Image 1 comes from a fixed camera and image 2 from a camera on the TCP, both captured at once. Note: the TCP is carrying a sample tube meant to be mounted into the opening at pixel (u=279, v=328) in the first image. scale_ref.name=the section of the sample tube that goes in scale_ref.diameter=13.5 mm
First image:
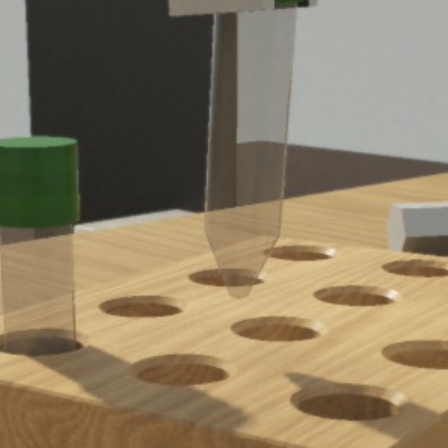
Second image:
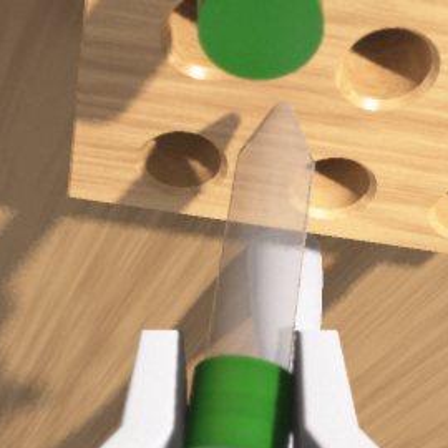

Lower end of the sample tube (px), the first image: x=238, y=294
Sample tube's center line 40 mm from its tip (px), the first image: x=251, y=74
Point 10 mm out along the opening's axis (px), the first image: x=279, y=278
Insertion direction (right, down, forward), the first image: [0.00, 0.96, 0.27]
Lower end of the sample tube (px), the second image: x=283, y=108
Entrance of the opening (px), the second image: x=387, y=70
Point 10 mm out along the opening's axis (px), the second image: x=391, y=109
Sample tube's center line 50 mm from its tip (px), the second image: x=247, y=360
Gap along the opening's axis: 11.1 mm
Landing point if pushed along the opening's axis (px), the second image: x=281, y=64
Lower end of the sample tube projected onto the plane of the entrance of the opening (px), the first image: x=238, y=353
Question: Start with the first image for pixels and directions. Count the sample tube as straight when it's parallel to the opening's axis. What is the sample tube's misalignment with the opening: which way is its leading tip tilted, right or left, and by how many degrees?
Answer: Left, 3 degrees
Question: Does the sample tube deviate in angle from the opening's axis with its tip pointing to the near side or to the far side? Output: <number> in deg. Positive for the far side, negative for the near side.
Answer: 9
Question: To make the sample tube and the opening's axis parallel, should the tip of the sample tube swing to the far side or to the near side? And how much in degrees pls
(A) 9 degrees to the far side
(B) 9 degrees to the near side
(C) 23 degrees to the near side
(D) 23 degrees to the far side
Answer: B
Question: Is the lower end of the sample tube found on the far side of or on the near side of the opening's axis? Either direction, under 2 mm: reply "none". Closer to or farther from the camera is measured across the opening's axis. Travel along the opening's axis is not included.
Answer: Near side
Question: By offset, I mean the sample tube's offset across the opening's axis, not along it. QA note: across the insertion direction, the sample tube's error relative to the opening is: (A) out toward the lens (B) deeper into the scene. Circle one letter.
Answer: A
